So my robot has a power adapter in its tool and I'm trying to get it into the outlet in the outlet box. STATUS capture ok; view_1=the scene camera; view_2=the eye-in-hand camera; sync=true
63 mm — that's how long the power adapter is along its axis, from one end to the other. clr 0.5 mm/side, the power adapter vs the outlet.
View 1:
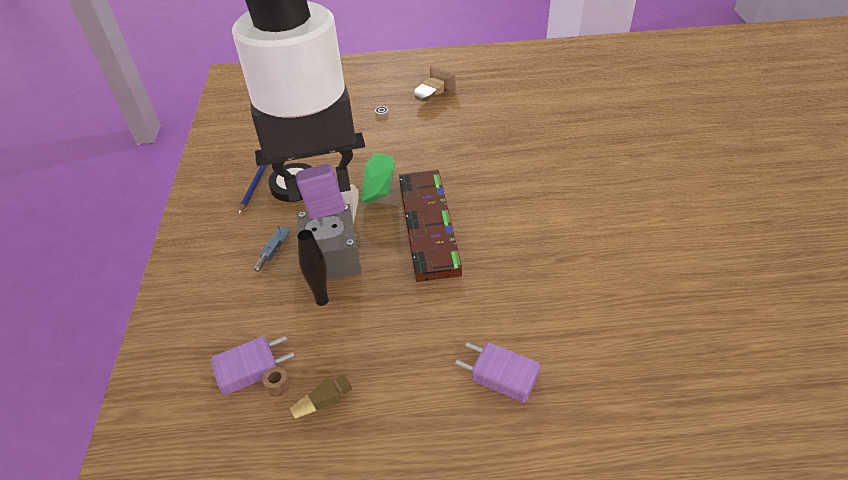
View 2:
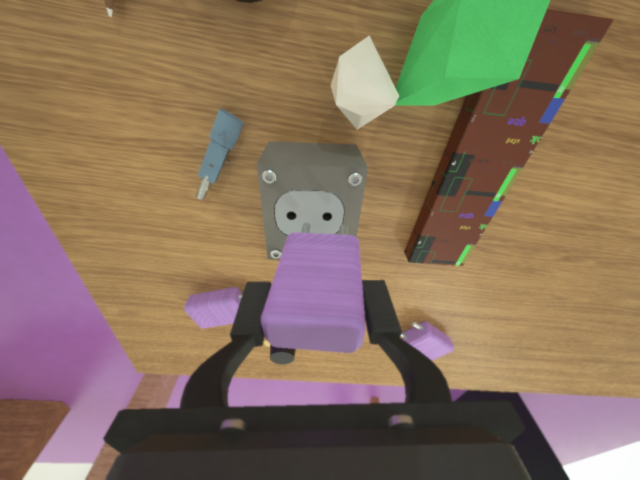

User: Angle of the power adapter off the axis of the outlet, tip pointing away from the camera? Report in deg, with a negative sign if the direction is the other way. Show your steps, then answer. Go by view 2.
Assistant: If it were straight, the power adapter would be seen about 34° from end-on
It's seen about 34° from end-on
Its back end leans 34 - 34 = 0°
Answer: 0
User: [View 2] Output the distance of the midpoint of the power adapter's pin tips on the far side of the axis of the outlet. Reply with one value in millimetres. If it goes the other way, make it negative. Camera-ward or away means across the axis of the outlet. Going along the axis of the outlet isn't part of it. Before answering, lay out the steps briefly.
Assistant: View 2: tip at (325, 226), outlet at (309, 216)
View 1: tip at (332, 223), outlet at (324, 227)
Let g be the gap along the axis, d the offset away from view 2's camera, and s the offset to the right in view 2
s ≈ 8.1 mm
In view 2 it looks 5.1 mm out along the axis: 0.52 g + 0.85 d - 0.05 s = 5.1
In view 1 it looks 2.7 mm out along the axis: 0.72 g - 0.69 d - 0.01 s = 2.7
Solving: g = 6.3 mm, d = 2.6 mm
Answer: 2.6
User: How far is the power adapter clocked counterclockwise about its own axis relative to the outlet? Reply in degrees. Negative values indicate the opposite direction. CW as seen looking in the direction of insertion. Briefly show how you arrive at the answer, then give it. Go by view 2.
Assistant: Across its tip, its midline runs from (302, 225) to (347, 227)
Matched to the outlet, that would run from (302, 224) to (347, 228)
So it's rolled about 2° counterclockwise
Answer: 2
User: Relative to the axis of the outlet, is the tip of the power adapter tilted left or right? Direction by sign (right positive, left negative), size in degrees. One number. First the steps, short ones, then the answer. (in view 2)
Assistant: Tip at (325, 226)
50 mm back along its center line: (315, 305)
If it were straight, that would be at (330, 305)
The difference has a component of 14.4 px left
At about 2.82 px/mm, that's 14.4 / 2.82 = 5.1 mm
Its back end leans asin(5.1 / 50) = 6° that way, so its tip points right
Answer: 6
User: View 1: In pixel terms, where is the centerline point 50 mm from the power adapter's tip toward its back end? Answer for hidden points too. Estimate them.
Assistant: (317, 183)
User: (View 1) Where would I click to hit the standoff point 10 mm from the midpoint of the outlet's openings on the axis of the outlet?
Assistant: (322, 220)
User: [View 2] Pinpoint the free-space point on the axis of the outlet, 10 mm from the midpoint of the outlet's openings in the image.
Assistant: (309, 226)
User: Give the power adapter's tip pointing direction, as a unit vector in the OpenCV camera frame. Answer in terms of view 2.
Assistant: [0.08, -0.60, 0.79]
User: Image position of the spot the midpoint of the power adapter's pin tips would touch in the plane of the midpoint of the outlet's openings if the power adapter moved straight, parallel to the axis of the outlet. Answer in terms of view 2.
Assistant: (324, 220)
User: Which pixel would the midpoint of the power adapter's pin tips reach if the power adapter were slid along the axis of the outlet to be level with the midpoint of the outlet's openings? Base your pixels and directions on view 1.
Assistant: (333, 227)
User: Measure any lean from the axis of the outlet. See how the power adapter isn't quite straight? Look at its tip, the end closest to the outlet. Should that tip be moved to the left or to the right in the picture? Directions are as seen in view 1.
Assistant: Left
